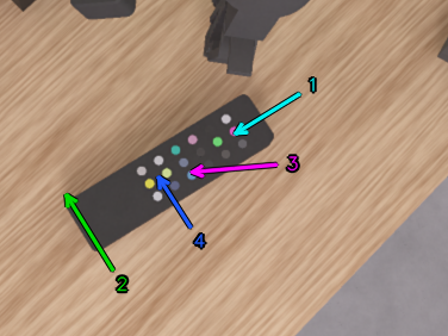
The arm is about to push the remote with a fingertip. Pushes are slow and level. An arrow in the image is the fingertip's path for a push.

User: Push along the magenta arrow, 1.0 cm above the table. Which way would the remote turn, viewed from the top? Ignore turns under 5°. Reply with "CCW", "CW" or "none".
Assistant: CCW
